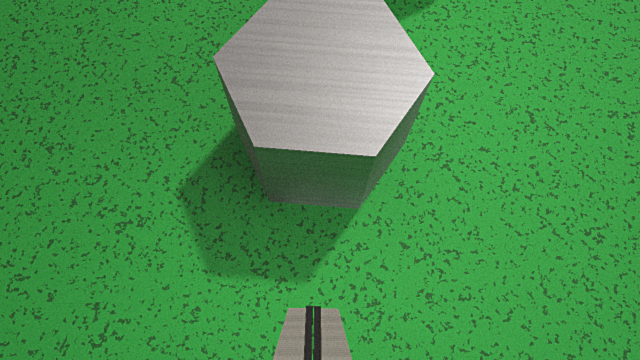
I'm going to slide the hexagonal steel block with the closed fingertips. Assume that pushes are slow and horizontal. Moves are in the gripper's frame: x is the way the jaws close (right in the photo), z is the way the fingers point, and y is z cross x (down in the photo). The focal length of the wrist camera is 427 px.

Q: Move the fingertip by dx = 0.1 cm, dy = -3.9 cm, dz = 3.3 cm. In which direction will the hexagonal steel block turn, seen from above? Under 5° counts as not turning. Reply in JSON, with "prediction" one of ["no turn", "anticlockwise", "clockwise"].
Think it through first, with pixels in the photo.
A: The push goes from [313, 321] to [321, 125].
In the photo, it goes mostly up.
The center of mass is at [321, 105]. Projected to the push's height, it's at [322, 77].
The push's line passes through the center of mass.
Pushing up, through the center of mass, slides it with almost no turn.
Answer: {"prediction": "no turn"}

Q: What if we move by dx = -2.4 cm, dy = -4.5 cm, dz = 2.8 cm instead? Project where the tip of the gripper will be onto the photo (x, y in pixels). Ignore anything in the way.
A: [223, 103]
